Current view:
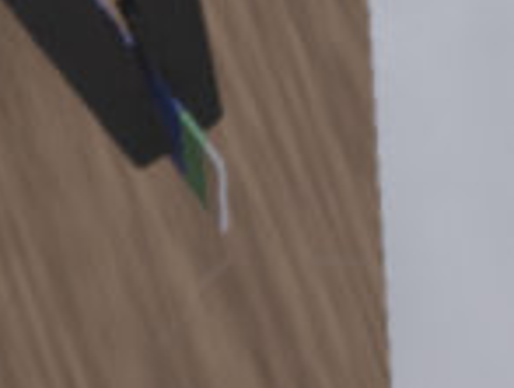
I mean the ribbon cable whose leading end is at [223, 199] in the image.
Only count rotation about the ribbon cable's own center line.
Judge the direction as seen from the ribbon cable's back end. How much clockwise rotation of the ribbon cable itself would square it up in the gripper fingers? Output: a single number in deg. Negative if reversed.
5

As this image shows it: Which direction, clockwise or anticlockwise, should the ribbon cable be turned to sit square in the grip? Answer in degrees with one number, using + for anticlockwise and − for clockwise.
5

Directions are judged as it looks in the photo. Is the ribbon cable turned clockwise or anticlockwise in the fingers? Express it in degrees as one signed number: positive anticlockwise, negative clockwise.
-5
